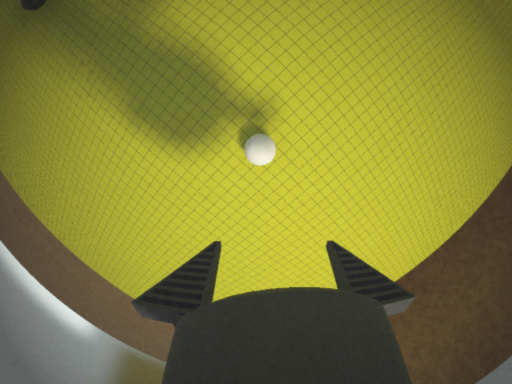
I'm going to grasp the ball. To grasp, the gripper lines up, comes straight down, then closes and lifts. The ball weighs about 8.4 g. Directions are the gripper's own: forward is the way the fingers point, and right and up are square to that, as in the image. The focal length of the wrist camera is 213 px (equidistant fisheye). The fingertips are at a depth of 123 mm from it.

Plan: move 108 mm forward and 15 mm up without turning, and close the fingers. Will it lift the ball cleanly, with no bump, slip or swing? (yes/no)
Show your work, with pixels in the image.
Open fingertips: (236, 159) and (299, 160)
Their height above the table: 7 mm
Way in: clear.
The fingers overlap it by 19 mm from their tips.
They only catch its edge, so the first finger pushes it aside.
Answer: no

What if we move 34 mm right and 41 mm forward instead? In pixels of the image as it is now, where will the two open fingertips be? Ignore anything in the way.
(274, 208) and (352, 207)

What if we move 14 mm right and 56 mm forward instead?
(248, 198) and (325, 198)

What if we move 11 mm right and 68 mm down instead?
(243, 304) and (321, 302)

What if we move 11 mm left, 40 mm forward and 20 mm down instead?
(217, 228) and (296, 229)

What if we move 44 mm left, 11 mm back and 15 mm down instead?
(155, 267) and (253, 274)

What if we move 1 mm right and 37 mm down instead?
(228, 281) and (317, 281)

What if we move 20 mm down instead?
(224, 266) and (320, 265)

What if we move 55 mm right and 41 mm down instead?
(303, 284) and (378, 276)
